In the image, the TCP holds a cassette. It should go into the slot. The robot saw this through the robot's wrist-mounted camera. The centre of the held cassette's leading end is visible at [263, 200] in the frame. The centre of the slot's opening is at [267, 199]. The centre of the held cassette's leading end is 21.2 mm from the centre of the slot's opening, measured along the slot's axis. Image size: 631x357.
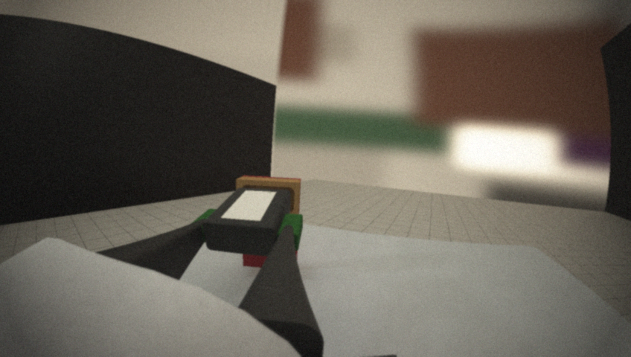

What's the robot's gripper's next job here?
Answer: Swing the cassette's tail end 5.2° right and 9.8° up in the image, pivoting on its leading end. Shift the cassette 3.9 mm down in the image. Then slide it straight in.
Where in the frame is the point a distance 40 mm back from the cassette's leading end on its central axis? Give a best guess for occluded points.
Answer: [242, 232]
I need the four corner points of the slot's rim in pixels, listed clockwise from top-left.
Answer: [241, 184], [294, 187], [293, 214], [240, 211]
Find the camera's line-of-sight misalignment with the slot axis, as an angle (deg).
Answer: 13.8°
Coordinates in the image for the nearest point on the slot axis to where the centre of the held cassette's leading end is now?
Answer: [262, 206]
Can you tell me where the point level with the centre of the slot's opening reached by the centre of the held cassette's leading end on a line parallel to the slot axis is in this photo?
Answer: [268, 194]
